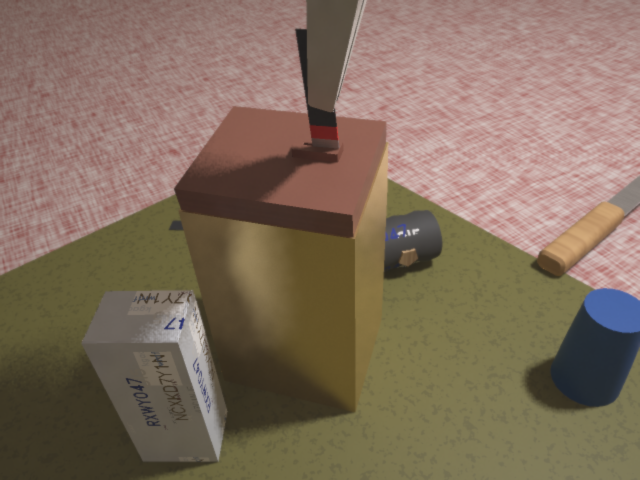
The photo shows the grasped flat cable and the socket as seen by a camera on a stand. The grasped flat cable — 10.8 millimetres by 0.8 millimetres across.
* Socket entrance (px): (317, 144)
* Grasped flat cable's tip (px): (325, 146)
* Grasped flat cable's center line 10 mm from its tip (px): (323, 125)
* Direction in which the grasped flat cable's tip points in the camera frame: [0.11, 0.67, 0.73]
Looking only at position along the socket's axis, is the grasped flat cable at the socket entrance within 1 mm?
Yes
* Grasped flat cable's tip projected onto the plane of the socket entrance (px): (325, 147)
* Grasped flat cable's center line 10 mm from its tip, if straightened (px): (324, 125)
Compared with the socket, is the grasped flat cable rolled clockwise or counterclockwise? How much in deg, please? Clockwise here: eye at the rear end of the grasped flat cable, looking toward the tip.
0°
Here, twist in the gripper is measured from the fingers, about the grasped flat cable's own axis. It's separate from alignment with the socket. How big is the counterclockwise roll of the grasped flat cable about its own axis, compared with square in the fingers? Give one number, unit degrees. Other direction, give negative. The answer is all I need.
1
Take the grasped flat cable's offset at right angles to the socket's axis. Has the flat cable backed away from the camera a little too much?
No
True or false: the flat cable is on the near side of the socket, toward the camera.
True
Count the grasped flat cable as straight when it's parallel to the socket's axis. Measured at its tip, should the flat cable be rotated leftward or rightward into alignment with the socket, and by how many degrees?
Leftward, 2°
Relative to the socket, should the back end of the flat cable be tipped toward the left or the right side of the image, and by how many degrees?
Toward the right side, 2 degrees
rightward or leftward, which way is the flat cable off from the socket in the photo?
rightward
